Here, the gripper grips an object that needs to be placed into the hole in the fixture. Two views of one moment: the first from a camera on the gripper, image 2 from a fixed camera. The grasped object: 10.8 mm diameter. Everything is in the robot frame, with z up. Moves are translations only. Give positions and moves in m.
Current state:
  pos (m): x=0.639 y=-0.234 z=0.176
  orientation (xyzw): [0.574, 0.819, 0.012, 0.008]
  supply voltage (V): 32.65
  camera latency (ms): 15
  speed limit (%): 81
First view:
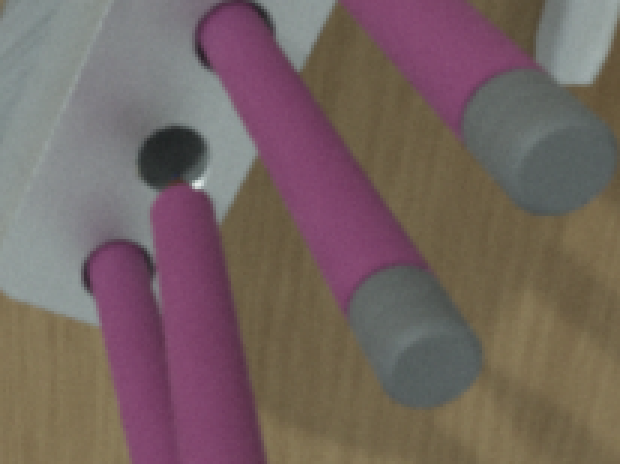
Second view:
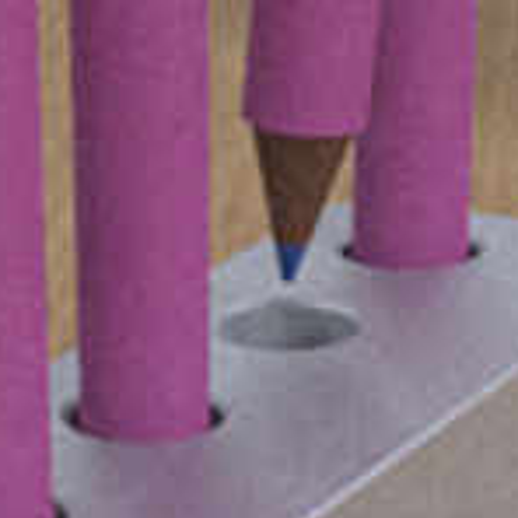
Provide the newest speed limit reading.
81%

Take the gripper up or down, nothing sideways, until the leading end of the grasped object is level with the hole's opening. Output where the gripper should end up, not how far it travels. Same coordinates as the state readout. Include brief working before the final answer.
Now at x=0.639 y=-0.234 z=0.176
Move by x=0.000 y=0.000 z=-0.003
x: 0.639 + 0.000 = 0.639
y: -0.234 + 0.000 = -0.234
z: 0.176 - 0.003 = 0.173
Final answer: x=0.639 y=-0.234 z=0.173
